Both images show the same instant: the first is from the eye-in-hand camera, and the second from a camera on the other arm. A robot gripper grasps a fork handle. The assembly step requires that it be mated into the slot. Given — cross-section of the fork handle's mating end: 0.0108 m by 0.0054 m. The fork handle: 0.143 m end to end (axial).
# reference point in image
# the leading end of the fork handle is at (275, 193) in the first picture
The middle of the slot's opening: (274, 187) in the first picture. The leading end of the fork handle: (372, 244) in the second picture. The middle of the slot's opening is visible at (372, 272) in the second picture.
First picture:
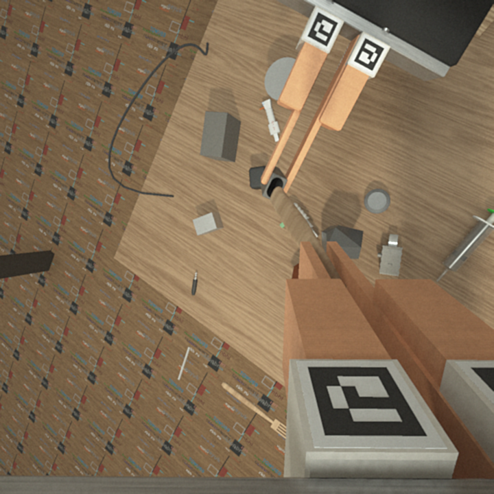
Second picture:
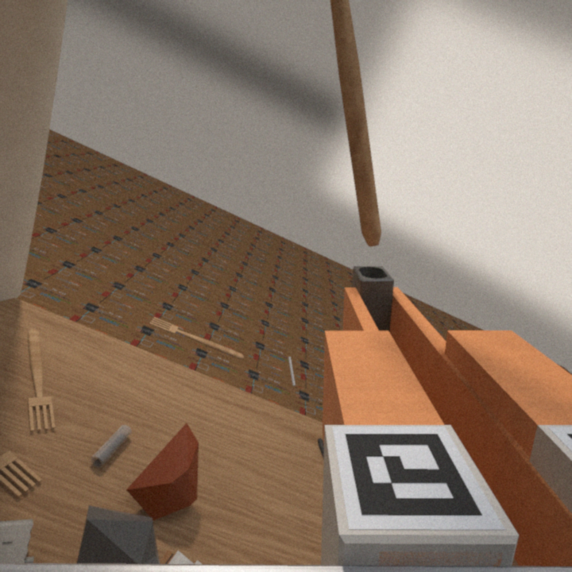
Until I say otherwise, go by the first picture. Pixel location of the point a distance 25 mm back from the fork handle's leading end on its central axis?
(284, 207)
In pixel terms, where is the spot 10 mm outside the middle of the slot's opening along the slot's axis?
(276, 190)
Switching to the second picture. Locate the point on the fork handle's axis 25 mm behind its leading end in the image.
(362, 166)
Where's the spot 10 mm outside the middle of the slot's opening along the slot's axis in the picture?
(374, 243)
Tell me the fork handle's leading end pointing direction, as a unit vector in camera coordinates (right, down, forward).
[0.19, 0.95, 0.26]
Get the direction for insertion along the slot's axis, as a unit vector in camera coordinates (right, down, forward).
[0.01, 0.95, 0.33]
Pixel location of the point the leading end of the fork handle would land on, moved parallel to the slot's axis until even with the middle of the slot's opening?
(371, 270)
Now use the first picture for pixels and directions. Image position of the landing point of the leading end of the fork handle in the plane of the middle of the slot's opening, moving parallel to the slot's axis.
(274, 190)
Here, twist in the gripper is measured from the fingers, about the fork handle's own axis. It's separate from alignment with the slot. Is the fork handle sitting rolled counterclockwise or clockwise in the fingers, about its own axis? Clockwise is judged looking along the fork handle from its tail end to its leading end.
Clockwise
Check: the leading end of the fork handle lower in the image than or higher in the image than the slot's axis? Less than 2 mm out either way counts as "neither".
neither
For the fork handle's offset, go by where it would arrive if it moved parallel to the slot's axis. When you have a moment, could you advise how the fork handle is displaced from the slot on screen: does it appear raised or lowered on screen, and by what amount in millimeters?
Lowered, 1.6 mm
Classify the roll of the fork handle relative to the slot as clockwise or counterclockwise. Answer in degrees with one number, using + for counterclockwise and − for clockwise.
0
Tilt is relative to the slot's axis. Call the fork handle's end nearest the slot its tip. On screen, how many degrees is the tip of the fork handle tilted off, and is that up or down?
8°, up
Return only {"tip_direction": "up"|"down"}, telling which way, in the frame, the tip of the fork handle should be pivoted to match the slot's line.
{"tip_direction": "down"}
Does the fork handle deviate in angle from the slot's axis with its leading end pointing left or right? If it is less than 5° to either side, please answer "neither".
Left
